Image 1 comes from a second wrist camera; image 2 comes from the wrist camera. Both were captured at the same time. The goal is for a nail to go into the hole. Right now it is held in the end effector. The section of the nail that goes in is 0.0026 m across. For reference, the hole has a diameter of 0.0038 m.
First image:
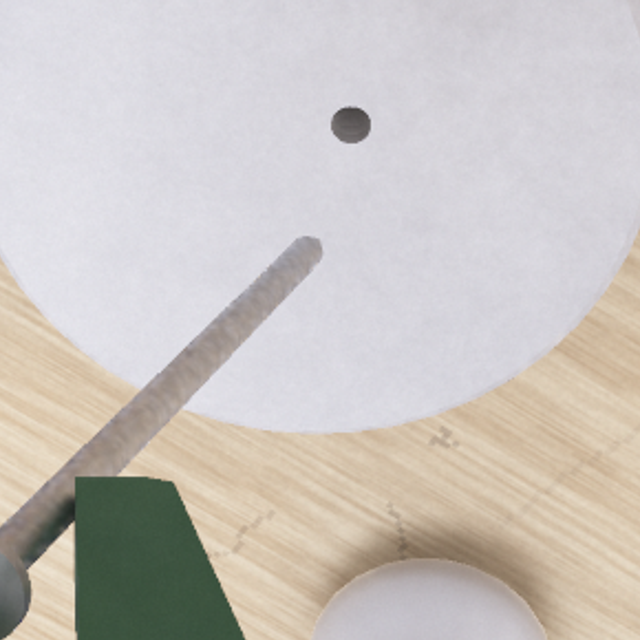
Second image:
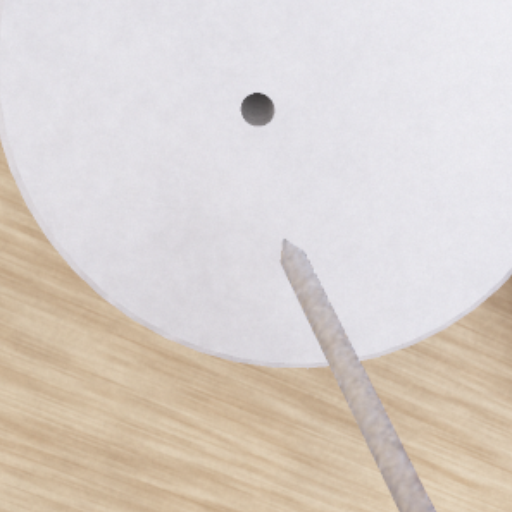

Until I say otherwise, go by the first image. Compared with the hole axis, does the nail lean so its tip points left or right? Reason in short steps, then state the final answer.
Tip at (318, 240)
50 mm back along its center line: (124, 436)
If it were straight, that would be at (244, 605)
The difference has a component of 148.4 px left
At about 16.95 px/mm, that's 148.4 / 16.95 = 8.8 mm
Its tail end leans asin(8.8 / 50) = 10° that way, so its tip points right
Answer: right
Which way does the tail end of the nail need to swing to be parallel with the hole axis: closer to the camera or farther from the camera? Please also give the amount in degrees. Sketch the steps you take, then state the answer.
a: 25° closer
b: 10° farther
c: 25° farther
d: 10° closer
Tip at (318, 240)
50 mm back along its center line: (124, 436)
If it were straight, that would be at (244, 605)
The difference has a component of 126.6 px closer to the camera
At about 14.01 px/mm, that's 126.6 / 14.01 = 9.0 mm
Its tail end leans asin(9.0 / 50) = 10° that way, so its tip points farther from the camera
Answer: b
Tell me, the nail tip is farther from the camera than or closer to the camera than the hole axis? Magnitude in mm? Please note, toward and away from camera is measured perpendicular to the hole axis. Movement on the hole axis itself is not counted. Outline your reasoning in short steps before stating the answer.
The first image: tip at (318, 240), hole at (351, 125)
The second image: tip at (284, 240), hole at (257, 109)
Let g be the gap along the axis, d the offset away from the first image's camera, and s the offset to the right in the first image
s ≈ -0.9 mm
In the first image it looks 9.4 mm out along the axis: 0.39 g + 0.92 d = 9.4
In the second image it looks 12.2 mm out along the axis: 0.23 g - 0.94 d - 0.24 s = 12.2
Solving: g = 34.4 mm, d = -4.3 mm
Answer: closer, 4.3 mm
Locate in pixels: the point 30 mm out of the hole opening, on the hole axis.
(323, 267)
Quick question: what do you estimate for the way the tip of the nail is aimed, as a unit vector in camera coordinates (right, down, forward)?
[0.34, -0.29, 0.90]
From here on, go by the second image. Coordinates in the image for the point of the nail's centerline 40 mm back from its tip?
(403, 483)
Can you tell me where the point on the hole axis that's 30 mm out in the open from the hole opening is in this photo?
(274, 183)
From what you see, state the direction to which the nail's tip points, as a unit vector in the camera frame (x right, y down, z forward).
[-0.34, -0.61, 0.71]
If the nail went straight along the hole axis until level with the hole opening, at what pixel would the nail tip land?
(264, 148)
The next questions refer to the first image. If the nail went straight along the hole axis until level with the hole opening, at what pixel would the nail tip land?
(350, 80)
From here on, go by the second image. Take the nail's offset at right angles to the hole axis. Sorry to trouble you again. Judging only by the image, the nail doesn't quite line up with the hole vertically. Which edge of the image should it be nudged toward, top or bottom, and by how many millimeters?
Top, 4.4 mm
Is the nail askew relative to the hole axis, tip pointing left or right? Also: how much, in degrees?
left, 9°
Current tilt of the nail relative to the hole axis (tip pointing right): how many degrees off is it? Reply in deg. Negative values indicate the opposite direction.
-9
